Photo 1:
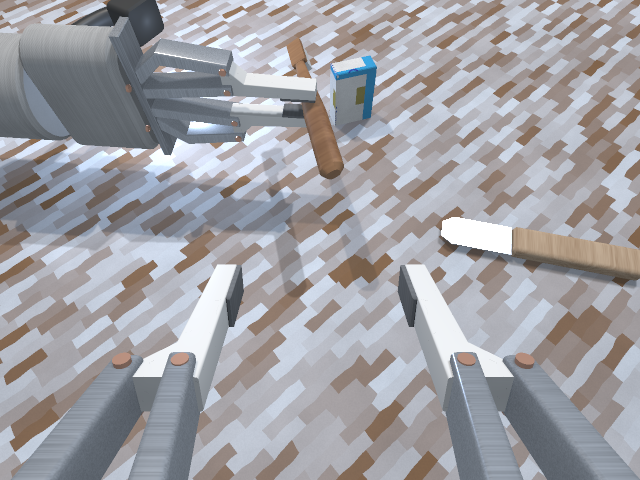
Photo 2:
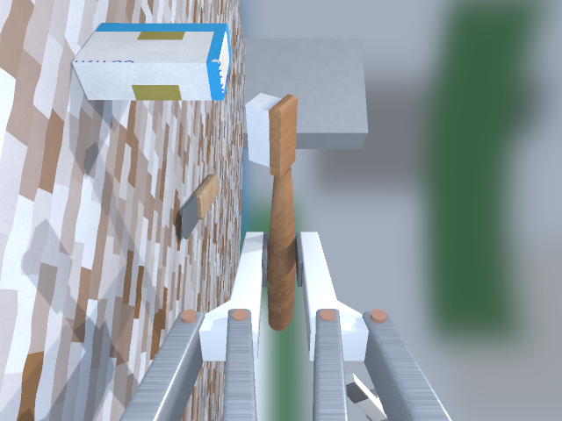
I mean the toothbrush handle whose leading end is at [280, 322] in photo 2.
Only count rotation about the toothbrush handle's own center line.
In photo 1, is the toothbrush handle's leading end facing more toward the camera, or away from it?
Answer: toward
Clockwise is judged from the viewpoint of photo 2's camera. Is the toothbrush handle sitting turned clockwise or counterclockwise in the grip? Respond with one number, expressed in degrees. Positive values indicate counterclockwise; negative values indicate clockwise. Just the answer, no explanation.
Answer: -30
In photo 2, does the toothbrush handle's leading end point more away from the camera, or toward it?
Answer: away
